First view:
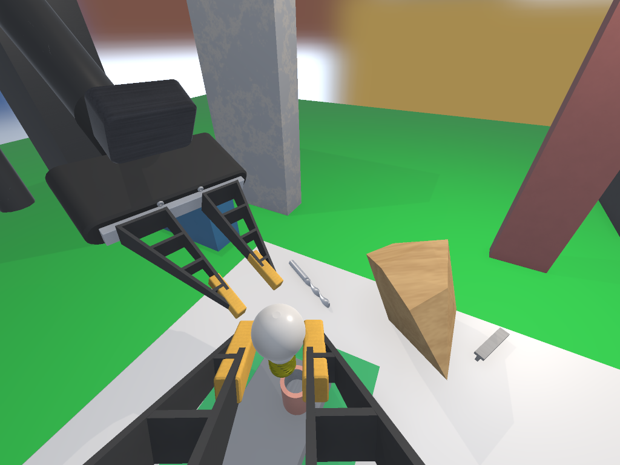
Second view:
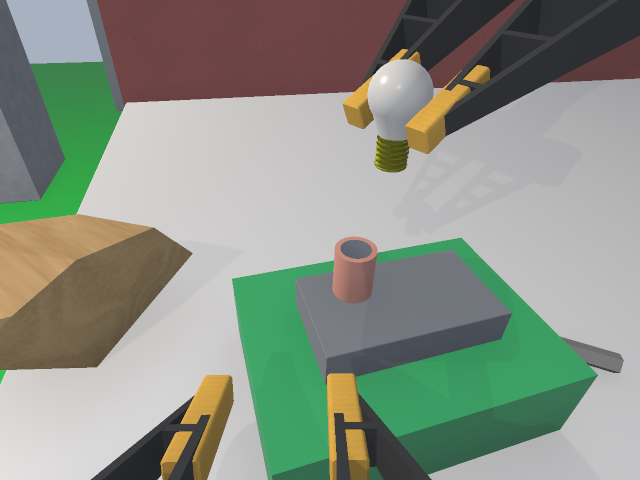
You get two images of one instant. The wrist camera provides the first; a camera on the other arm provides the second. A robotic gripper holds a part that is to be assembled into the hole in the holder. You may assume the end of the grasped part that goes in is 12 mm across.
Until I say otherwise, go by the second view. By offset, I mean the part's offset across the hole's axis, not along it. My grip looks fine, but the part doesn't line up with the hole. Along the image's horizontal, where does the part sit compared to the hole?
To the right of it.
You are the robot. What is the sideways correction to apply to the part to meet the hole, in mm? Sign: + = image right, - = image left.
-9.2 mm
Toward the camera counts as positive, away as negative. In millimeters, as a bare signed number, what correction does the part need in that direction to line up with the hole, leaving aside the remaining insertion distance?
4.9
